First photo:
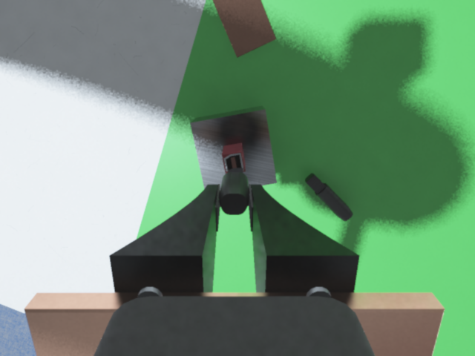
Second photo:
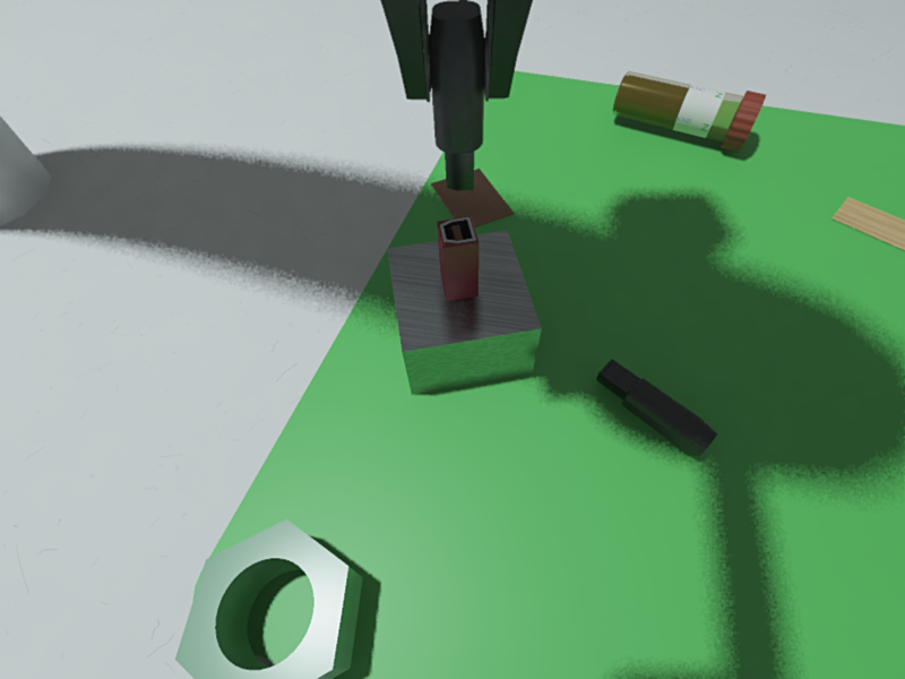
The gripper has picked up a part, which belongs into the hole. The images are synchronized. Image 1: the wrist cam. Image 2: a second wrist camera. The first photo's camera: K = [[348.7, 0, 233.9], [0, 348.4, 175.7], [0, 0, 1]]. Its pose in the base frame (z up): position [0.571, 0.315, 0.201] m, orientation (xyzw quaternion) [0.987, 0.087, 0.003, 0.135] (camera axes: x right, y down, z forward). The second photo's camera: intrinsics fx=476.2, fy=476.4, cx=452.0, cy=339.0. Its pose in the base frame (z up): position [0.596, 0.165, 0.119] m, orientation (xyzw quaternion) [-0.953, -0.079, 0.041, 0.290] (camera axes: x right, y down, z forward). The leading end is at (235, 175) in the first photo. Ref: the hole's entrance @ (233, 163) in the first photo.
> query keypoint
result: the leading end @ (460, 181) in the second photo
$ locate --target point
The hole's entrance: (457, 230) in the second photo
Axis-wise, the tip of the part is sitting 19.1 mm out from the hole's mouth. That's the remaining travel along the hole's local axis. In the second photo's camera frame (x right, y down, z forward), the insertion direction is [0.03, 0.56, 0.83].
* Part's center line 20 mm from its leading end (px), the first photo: (234, 188)
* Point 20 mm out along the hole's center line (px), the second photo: (455, 175)
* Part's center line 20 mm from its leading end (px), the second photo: (458, 110)
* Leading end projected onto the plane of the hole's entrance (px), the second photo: (461, 234)
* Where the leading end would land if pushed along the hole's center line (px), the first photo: (235, 166)
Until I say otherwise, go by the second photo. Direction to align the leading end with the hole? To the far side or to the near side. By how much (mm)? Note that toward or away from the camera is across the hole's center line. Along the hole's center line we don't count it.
1.7 mm to the far side
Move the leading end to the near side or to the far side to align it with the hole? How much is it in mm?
1.7 mm to the far side
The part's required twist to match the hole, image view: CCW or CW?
CCW
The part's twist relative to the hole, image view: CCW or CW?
CW
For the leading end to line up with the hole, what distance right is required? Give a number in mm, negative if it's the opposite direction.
-1.2
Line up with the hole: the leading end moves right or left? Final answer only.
Left
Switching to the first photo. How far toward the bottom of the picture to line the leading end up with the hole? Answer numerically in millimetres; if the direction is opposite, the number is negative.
-1.7
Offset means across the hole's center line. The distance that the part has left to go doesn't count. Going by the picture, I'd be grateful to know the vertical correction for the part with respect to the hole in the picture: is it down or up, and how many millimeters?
Up, 1.7 mm
